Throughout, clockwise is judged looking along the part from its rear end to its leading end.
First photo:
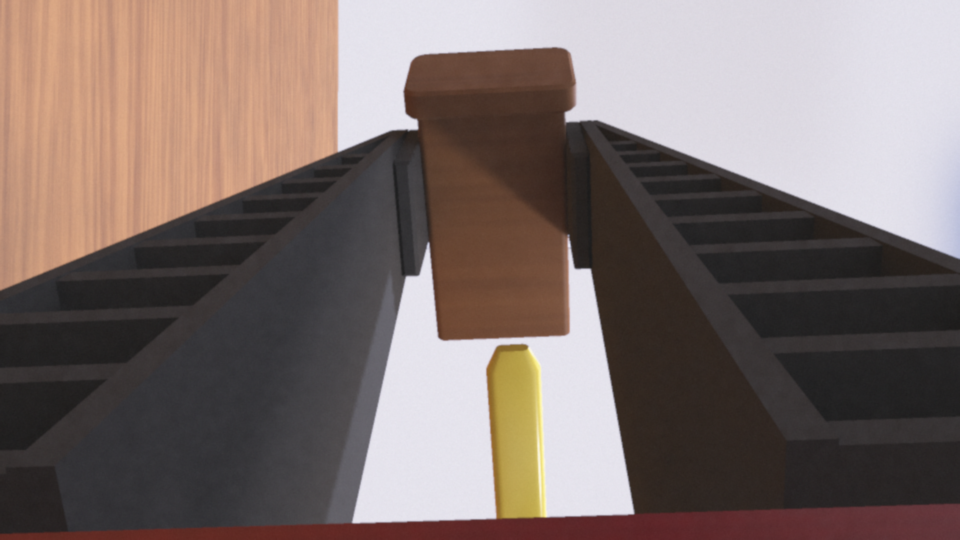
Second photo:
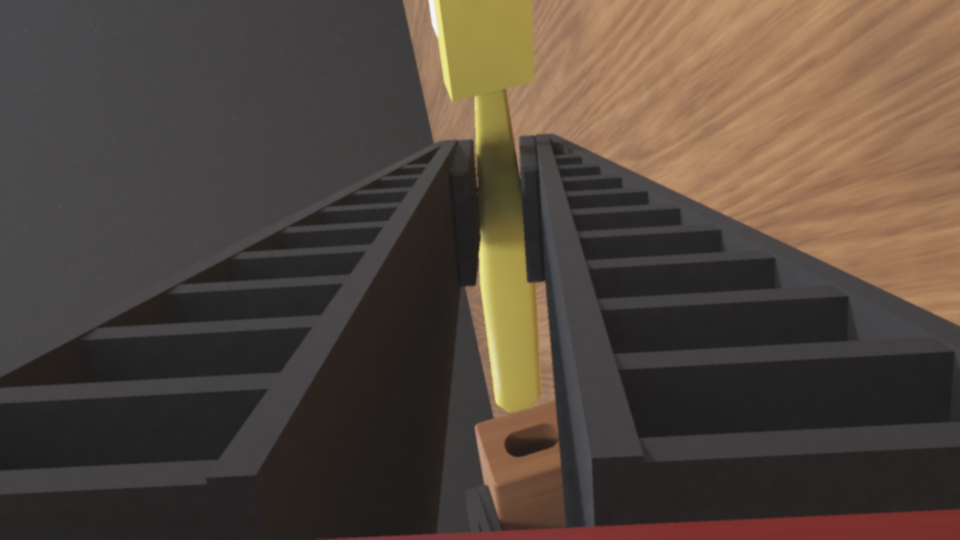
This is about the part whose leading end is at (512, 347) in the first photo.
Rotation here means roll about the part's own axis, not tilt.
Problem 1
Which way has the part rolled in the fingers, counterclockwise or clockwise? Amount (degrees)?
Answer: 15.1 deg counterclockwise
